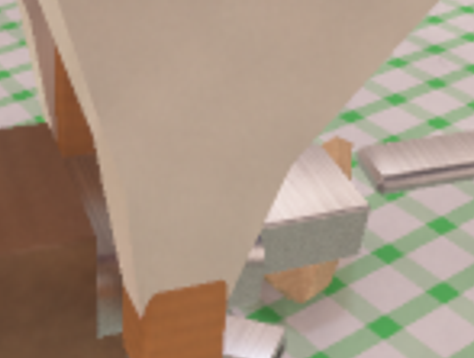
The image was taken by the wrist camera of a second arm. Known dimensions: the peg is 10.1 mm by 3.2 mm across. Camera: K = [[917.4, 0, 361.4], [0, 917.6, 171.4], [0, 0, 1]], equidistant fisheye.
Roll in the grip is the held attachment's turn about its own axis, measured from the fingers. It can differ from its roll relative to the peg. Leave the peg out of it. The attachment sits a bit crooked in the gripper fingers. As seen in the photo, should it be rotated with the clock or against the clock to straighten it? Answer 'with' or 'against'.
against
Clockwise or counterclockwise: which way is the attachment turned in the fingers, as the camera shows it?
clockwise
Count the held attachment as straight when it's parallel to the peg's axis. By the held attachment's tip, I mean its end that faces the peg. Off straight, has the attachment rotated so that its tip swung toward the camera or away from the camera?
Away from the camera
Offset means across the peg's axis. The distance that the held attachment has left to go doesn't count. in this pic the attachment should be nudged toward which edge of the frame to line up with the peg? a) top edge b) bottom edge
a
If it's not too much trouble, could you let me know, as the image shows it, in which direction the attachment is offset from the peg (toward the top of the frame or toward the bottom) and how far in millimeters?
Toward the bottom of the frame, 3 mm
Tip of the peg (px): (365, 171)
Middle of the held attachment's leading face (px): (339, 197)
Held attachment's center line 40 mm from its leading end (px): (56, 247)
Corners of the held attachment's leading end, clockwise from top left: (319, 141), (372, 206), (359, 256), (309, 190)
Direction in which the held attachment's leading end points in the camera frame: [0.86, -0.14, 0.50]
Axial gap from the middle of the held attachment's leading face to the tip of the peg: 4 mm
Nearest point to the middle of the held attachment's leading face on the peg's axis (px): (339, 175)
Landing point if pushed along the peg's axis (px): (364, 193)
